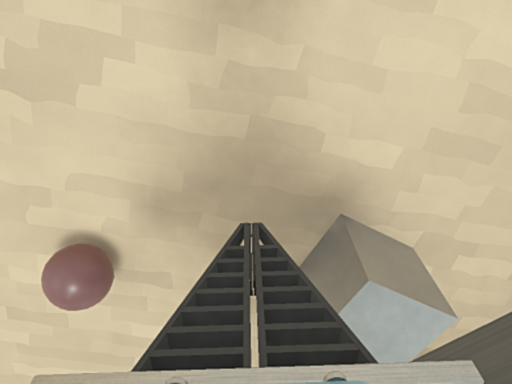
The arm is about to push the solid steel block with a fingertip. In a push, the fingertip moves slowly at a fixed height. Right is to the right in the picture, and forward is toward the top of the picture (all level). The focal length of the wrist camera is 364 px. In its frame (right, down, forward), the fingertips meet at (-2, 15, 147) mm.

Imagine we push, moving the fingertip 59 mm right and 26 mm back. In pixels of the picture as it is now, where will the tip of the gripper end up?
(384, 274)

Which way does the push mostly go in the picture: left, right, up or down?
right

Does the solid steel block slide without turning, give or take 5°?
No
